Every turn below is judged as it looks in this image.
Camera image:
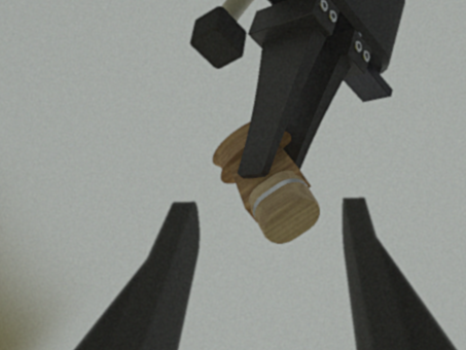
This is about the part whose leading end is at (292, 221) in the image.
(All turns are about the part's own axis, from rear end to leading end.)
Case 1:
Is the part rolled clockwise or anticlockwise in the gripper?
clockwise
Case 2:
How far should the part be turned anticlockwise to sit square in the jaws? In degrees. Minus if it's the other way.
11
